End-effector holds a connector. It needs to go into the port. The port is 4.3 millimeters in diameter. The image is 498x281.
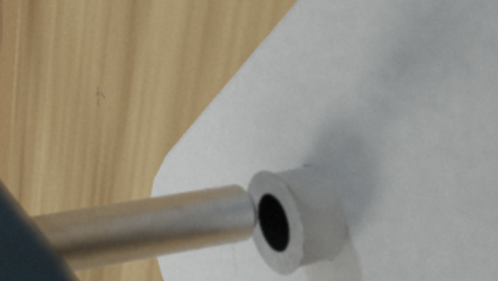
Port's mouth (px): (274, 222)
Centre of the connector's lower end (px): (246, 211)
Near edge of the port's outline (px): (288, 219)
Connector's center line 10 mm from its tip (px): (116, 233)
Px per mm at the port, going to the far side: 6.9
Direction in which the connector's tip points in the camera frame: [0.93, -0.11, 0.35]
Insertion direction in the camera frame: [0.93, -0.16, 0.33]
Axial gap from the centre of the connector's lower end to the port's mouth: 2.6 mm
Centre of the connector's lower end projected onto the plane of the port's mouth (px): (278, 204)
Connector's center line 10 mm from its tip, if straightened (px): (115, 241)
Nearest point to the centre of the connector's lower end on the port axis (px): (242, 230)

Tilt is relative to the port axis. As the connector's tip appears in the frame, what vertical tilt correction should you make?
Tip tilted up

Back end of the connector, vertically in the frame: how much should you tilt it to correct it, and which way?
3°, down

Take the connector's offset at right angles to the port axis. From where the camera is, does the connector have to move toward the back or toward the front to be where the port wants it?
back

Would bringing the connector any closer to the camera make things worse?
Yes

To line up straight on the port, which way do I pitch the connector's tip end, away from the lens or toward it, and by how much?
Toward the lens, 2°

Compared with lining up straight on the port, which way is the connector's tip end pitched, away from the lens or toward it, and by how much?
Away from the lens, 2°
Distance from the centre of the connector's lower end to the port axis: 1.8 mm
